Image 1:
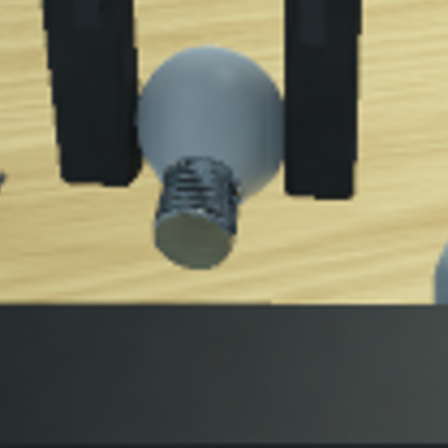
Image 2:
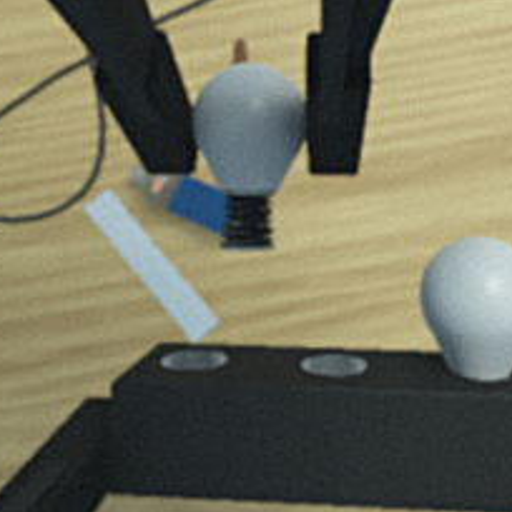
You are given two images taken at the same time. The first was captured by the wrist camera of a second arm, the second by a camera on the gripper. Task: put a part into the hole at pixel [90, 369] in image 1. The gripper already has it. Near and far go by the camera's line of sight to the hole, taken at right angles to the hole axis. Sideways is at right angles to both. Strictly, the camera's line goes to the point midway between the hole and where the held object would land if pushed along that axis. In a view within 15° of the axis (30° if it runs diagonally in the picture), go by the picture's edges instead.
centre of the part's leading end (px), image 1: (192, 242)
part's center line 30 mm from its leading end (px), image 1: (216, 113)
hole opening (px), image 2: (194, 359)
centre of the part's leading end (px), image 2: (247, 248)
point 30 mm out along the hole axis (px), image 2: (197, 215)
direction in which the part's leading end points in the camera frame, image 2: [-0.02, 1.00, -0.06]
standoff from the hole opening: 23.3 mm
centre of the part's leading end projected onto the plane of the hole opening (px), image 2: (246, 362)
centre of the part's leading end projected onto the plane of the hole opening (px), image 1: (170, 368)

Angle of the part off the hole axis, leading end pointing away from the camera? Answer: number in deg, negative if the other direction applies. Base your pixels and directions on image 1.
-2

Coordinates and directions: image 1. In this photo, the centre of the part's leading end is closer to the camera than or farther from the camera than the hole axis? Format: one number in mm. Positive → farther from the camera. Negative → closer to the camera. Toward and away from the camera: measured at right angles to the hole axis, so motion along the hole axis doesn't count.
-3.9

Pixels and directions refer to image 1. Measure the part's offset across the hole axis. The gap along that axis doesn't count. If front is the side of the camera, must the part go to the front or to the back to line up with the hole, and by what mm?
To the back, 3.9 mm.

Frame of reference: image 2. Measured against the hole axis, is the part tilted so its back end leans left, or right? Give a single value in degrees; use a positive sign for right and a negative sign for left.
0

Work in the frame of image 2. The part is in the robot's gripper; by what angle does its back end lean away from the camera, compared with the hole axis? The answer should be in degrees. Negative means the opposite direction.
+2

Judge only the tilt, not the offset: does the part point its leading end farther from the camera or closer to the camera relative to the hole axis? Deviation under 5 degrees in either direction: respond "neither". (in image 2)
neither
